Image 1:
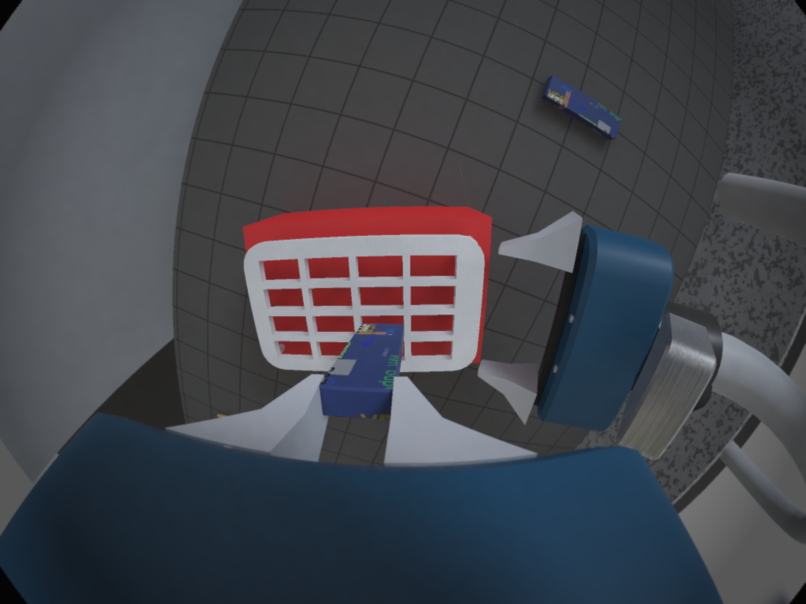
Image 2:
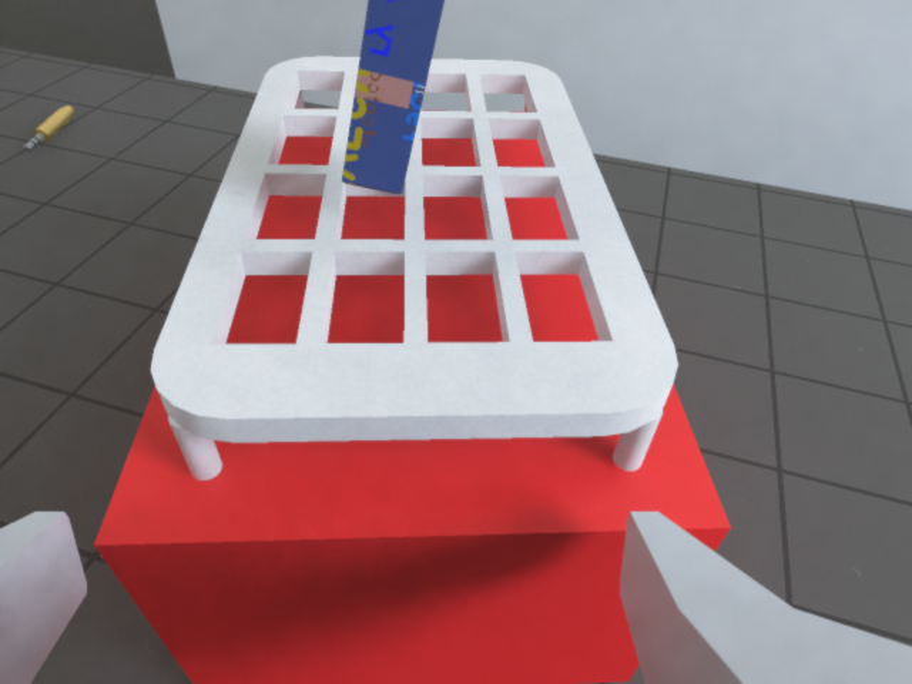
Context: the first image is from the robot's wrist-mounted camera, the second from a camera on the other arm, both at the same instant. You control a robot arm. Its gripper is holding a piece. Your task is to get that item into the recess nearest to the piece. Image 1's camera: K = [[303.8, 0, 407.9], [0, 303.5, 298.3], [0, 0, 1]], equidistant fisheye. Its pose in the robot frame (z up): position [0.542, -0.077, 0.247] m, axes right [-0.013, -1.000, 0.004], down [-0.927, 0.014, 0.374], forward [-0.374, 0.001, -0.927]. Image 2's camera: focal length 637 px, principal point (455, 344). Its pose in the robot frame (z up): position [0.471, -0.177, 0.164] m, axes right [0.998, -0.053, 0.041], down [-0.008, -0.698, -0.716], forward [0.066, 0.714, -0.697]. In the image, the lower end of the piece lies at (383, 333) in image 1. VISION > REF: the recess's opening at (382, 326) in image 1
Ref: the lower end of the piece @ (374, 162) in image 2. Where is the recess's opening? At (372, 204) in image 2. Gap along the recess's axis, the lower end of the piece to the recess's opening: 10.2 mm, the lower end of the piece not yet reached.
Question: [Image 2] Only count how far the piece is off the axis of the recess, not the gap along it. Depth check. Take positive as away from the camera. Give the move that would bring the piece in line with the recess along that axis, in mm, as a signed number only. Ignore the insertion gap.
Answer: +1.3

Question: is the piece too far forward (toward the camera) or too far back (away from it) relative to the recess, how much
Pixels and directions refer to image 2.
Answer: too far forward, 1.3 mm

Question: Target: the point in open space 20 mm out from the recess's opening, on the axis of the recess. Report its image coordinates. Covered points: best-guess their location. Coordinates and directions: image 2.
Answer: (367, 111)

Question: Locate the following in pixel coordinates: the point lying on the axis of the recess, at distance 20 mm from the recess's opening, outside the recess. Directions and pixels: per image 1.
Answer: (379, 343)

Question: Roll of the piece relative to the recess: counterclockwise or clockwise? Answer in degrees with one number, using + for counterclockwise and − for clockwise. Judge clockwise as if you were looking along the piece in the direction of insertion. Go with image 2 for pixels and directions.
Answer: -1

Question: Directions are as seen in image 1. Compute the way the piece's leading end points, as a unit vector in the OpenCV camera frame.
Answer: [0.03, -0.17, 0.98]

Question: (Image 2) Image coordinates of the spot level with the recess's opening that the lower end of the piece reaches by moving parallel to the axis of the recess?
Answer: (376, 208)

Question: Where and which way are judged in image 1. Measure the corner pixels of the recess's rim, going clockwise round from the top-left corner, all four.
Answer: (359, 315), (403, 315), (404, 336), (361, 336)

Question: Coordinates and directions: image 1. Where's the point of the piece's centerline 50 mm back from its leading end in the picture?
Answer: (368, 369)

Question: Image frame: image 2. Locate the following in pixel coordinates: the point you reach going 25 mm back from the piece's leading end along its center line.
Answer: (398, 29)

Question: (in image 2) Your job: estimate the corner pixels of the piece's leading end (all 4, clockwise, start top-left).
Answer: (354, 134), (398, 144), (396, 194), (346, 184)

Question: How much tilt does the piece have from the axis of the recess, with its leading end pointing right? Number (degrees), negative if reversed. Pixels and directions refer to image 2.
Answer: -12

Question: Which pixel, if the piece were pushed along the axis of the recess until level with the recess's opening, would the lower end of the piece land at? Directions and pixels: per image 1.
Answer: (384, 324)

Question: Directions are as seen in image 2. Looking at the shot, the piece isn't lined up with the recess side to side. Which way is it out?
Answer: Right

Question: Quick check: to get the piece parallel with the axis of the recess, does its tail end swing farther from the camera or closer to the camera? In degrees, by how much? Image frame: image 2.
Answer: closer, 1°

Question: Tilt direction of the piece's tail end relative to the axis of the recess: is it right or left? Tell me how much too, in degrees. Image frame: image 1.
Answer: left, 4°

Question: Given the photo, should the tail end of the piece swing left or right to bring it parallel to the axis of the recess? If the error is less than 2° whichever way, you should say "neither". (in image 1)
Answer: right
